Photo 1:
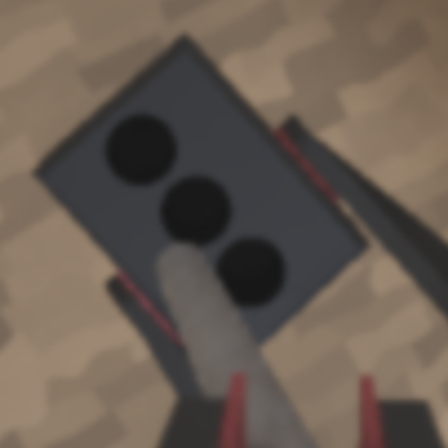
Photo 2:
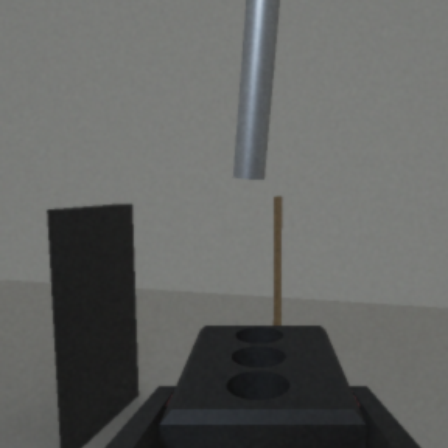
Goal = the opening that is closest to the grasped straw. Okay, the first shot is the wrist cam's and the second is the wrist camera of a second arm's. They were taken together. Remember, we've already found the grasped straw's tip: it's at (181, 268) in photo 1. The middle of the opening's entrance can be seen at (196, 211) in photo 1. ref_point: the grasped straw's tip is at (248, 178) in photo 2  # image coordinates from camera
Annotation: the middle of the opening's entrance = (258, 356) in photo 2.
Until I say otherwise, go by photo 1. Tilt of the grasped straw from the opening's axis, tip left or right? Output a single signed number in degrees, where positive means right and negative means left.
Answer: -6

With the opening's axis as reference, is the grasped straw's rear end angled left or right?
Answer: Right

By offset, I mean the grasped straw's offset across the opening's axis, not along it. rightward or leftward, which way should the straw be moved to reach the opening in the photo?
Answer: rightward

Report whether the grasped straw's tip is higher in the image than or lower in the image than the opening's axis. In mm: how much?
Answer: Lower, 0.6 mm
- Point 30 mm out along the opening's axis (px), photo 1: (197, 239)
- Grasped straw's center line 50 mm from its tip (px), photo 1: (219, 344)
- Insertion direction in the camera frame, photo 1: [-0.09, 0.03, 1.00]
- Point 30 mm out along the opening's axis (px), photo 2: (258, 255)
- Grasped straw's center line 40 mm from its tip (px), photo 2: (260, 29)
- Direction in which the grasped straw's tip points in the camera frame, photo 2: [-0.09, 0.98, 0.18]
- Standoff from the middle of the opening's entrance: 52.0 mm
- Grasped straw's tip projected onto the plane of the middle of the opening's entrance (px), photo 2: (249, 354)
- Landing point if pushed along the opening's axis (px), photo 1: (181, 214)
